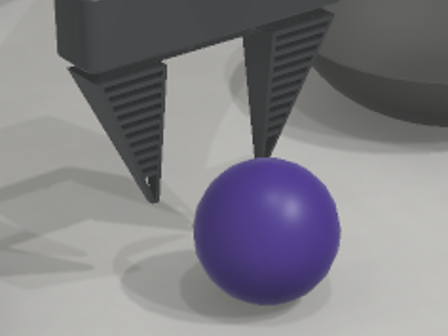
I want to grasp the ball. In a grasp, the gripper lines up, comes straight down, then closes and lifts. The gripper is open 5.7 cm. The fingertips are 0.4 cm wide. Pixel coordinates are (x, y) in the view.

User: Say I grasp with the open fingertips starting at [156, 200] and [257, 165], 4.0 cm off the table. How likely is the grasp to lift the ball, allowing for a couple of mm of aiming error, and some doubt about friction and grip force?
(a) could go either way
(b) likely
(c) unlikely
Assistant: c
